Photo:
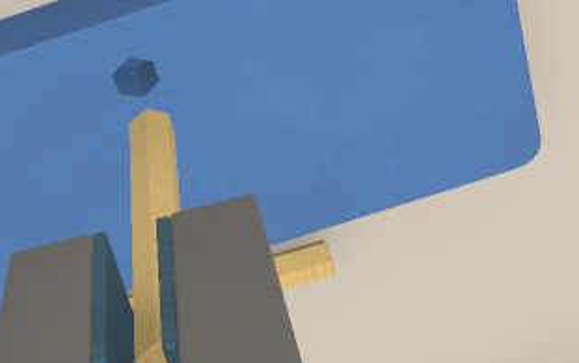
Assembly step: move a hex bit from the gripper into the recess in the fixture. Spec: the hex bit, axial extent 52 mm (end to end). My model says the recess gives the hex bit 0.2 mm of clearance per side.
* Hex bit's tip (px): [152, 127]
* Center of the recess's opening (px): [135, 77]
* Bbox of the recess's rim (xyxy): [112, 58, 159, 96]
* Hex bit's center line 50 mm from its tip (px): [163, 354]
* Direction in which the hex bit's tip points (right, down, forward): [-0.02, -0.50, 0.87]
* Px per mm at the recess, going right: 7.7
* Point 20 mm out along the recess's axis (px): [155, 165]
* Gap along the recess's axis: 0.007 m
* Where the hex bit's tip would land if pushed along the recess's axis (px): [145, 99]
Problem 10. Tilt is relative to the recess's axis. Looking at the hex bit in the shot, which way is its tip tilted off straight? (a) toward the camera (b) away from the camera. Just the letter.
b
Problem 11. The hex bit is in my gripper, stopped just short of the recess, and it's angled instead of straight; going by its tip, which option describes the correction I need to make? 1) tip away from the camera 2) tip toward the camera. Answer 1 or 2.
2
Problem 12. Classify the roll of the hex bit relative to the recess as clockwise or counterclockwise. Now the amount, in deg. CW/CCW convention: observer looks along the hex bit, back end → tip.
Clockwise, 2 degrees
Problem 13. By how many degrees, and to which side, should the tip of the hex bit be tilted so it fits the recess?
5° to the left
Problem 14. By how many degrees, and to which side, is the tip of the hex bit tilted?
5° to the right
